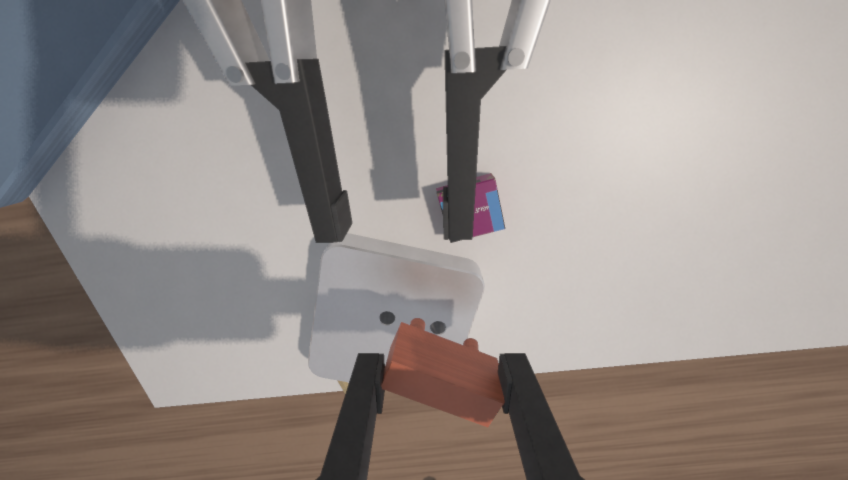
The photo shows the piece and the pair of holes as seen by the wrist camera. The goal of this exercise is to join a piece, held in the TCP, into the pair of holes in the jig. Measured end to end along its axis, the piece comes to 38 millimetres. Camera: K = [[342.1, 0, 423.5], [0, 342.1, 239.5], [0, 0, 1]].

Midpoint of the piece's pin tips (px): (444, 333)
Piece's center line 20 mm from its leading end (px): (442, 362)
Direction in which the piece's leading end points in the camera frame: [0.09, -0.37, 0.92]
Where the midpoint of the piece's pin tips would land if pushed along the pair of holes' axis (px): (442, 315)
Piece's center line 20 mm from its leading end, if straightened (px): (447, 363)
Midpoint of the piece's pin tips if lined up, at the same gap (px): (411, 342)

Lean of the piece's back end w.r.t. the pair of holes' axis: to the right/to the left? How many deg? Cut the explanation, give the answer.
5° left

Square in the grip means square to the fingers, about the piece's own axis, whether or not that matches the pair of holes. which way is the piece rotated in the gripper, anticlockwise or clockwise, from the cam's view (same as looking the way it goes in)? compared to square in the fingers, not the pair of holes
clockwise

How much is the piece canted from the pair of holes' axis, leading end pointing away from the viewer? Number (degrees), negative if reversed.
+2

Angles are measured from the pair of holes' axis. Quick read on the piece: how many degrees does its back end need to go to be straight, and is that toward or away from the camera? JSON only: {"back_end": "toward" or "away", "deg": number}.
{"back_end": "away", "deg": 2}

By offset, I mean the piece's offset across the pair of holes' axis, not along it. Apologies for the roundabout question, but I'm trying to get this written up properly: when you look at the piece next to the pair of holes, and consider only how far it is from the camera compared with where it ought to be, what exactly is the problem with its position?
It's too close to the camera

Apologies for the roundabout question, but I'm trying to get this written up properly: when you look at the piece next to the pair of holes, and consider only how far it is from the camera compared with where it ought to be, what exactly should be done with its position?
Move it farther from the camera

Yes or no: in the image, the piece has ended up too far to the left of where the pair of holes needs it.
No

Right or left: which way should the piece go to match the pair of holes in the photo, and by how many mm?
Left, 15.8 mm

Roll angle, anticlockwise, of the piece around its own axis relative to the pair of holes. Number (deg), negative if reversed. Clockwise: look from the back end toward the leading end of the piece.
-8
